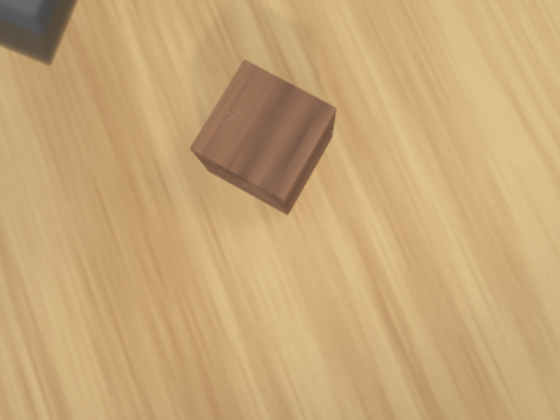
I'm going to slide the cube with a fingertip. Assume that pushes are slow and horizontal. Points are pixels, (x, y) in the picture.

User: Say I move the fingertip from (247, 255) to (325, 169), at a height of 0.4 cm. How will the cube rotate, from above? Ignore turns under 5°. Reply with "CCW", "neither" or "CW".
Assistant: CCW
